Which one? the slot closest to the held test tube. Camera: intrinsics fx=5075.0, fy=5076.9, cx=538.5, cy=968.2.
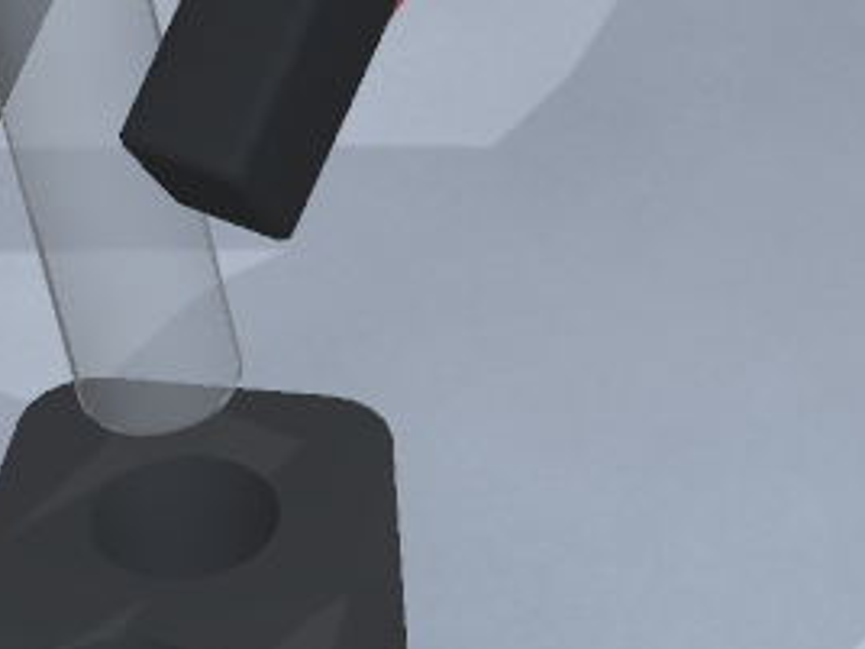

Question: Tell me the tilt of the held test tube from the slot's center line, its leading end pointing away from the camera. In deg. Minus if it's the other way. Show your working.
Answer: If it were straight, the held test tube would be seen about 52° from end-on
It's seen about 57° from end-on
Its tail end leans 57 - 52 = 5° away from the camera, so its leading end points towards the camera
Final answer: -5
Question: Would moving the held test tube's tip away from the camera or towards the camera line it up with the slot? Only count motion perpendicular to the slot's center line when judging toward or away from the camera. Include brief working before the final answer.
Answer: Leading end at (163, 390), slot at (184, 516)
Gap along the axis ≈ 9.8 mm
Pushed straight in, it lands at (174, 495)
Its miss has a component of 22.2 px away from the camera
Scale that way ≈ 8.72 px/mm
Offset = 22.2 / 8.72 = 2.5 mm
Final answer: towards
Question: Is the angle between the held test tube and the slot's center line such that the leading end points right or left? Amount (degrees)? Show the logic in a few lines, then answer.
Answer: Leading end at (163, 390)
30 mm back along its center line: (69, 32)
If it were straight, that would be at (125, 43)
The difference has a component of 55.1 px left
At about 14.69 px/mm, that's 55.1 / 14.69 = 3.8 mm
Its tail end leans asin(3.8 / 30) = 7° that way, so its leading end points right
Final answer: right, 7°
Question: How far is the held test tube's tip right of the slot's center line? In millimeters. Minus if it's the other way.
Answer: -0.5
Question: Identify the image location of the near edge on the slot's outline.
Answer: (191, 578)
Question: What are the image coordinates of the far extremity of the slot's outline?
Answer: (177, 456)
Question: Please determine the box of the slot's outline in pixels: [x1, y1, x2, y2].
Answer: [88, 455, 280, 579]
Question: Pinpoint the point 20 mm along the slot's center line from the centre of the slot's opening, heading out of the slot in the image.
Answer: (161, 298)
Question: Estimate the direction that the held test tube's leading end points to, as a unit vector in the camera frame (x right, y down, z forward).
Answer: [0.17, 0.74, 0.65]
